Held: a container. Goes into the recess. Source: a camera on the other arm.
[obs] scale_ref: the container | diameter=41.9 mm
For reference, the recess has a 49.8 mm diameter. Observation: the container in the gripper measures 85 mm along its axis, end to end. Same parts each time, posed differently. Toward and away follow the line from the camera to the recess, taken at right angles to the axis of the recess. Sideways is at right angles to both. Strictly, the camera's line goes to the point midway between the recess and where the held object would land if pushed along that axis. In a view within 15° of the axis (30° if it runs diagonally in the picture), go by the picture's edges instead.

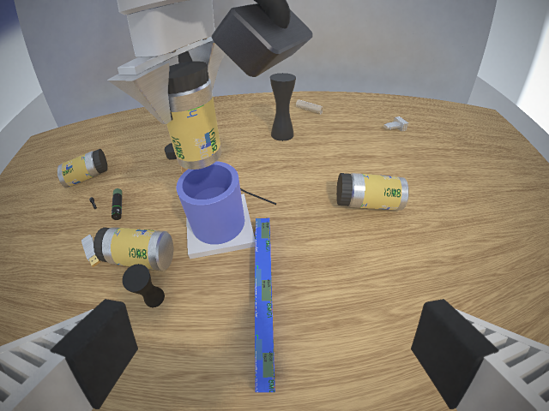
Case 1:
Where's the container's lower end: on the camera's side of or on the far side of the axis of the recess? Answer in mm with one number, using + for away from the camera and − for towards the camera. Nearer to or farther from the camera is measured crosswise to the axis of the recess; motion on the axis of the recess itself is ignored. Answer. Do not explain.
6.8
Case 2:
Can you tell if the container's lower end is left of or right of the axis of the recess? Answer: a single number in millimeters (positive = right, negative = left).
-1.1
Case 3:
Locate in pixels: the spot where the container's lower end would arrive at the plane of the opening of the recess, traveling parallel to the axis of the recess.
(204, 176)
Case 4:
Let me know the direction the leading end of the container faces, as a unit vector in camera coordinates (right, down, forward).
[0.01, 0.67, 0.74]

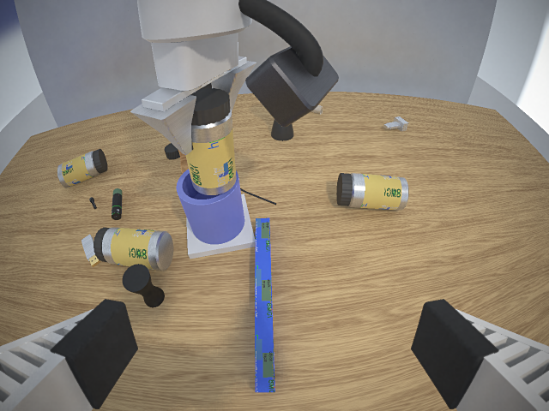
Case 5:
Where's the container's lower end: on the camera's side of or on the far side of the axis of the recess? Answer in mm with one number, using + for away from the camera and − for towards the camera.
-6.4
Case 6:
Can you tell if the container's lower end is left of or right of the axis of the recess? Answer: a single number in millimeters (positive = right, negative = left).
7.0
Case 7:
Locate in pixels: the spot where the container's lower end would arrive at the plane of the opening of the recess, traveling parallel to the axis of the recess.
(215, 183)
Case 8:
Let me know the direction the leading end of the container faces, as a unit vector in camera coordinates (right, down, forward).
[-0.04, 0.66, 0.75]

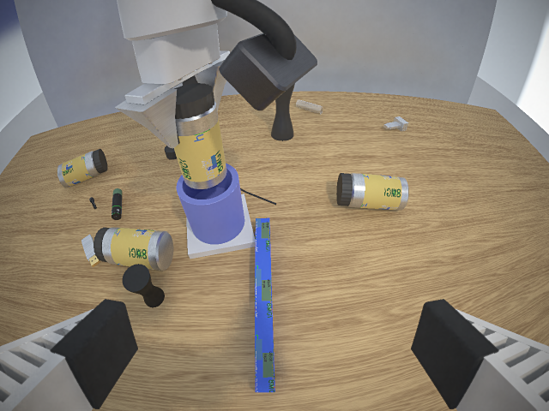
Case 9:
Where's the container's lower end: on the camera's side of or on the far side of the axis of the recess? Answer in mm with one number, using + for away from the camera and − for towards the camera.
0.0
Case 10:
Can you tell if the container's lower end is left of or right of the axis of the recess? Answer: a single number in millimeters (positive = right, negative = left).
0.0
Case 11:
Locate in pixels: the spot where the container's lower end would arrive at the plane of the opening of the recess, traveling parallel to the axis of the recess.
(206, 180)
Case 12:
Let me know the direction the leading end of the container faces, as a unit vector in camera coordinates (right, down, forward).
[0.01, 0.67, 0.74]

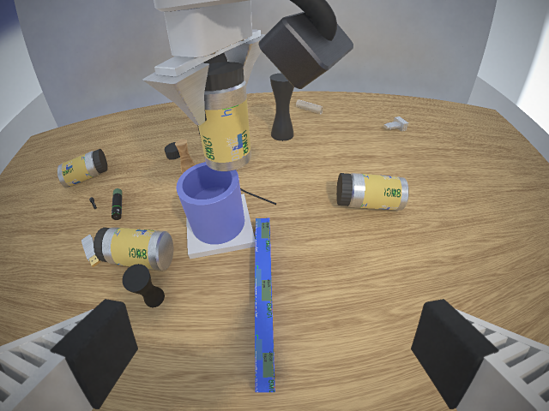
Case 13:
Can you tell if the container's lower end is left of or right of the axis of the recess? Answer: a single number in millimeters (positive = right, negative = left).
24.1
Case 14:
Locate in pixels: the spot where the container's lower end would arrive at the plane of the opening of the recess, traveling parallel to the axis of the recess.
(231, 177)
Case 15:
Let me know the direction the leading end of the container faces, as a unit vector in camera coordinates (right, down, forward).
[0.02, 0.71, 0.70]

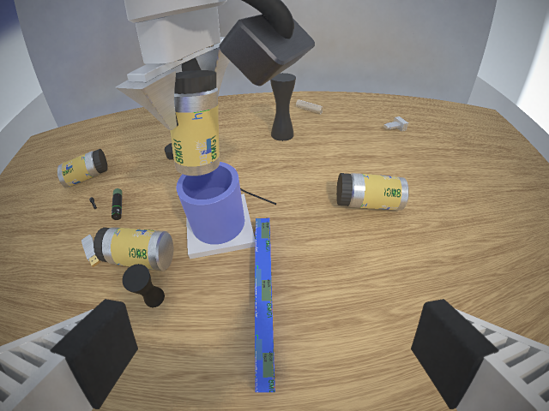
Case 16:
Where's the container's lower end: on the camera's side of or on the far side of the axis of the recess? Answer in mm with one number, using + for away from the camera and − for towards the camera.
2.5
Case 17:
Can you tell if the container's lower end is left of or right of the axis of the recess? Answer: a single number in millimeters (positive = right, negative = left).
-5.1
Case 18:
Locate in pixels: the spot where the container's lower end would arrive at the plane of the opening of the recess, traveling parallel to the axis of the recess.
(201, 180)
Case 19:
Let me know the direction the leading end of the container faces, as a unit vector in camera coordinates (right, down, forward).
[-0.07, 0.79, 0.61]

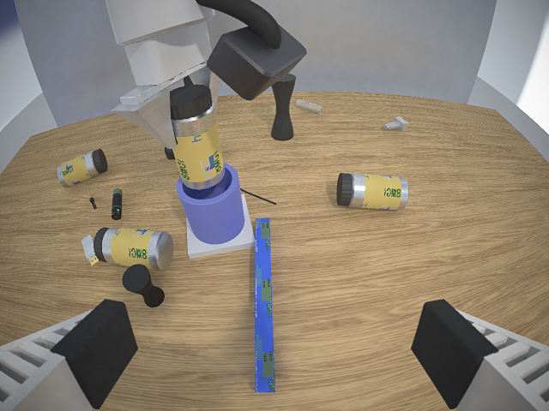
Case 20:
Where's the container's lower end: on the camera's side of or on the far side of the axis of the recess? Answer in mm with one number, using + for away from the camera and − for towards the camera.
1.8
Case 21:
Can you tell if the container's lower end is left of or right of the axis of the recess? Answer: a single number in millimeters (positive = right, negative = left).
-1.7
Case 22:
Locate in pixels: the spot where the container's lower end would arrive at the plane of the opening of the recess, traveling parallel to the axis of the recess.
(204, 180)
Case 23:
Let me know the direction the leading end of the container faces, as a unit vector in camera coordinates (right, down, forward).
[0.01, 0.67, 0.74]

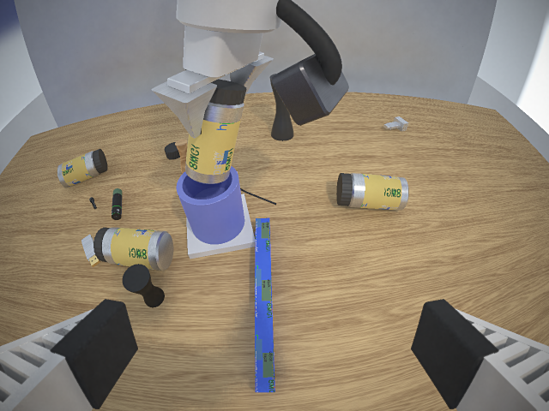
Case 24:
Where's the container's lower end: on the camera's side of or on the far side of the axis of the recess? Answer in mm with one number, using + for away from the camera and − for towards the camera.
-1.2
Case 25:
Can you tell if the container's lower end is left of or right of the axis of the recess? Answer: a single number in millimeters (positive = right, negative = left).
2.0
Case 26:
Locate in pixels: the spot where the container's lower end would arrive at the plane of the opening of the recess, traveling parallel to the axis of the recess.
(209, 181)
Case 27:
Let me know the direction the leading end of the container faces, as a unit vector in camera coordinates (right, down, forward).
[-0.26, 0.79, 0.56]

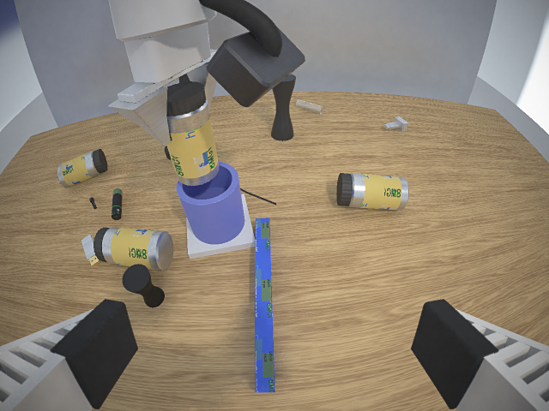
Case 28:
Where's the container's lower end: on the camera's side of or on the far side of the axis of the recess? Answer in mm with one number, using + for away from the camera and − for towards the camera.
6.6
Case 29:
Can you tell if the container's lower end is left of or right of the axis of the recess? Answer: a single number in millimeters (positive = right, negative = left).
-6.0
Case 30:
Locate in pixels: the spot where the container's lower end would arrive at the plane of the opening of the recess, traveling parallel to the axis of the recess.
(199, 178)
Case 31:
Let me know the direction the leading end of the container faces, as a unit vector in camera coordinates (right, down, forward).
[0.01, 0.67, 0.74]
